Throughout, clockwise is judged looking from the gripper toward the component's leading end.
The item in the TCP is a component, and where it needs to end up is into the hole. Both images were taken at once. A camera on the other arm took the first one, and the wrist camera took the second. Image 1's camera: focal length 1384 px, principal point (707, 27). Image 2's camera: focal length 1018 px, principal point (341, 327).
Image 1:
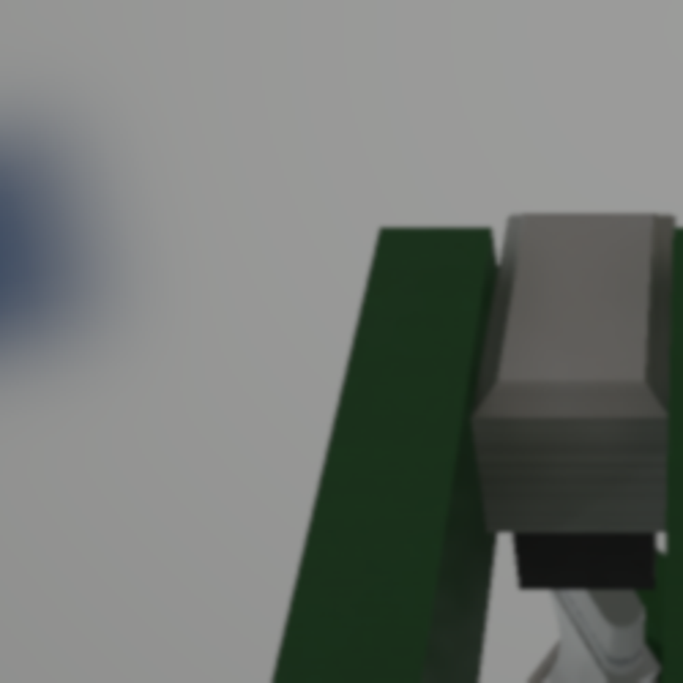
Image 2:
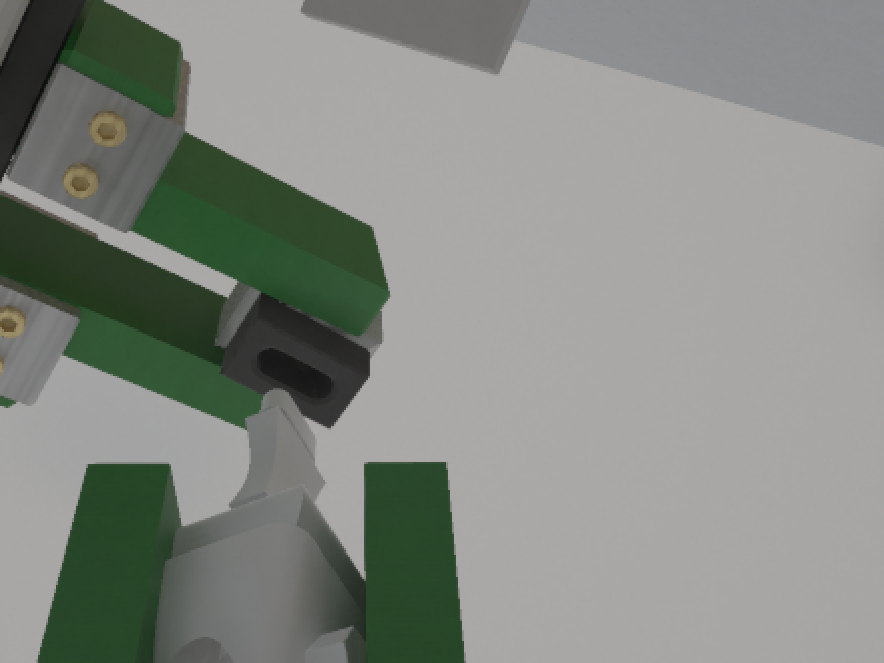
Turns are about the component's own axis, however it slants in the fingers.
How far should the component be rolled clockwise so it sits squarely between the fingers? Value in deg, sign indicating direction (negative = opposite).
25

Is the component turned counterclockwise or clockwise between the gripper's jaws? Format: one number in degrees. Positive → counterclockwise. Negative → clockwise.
25
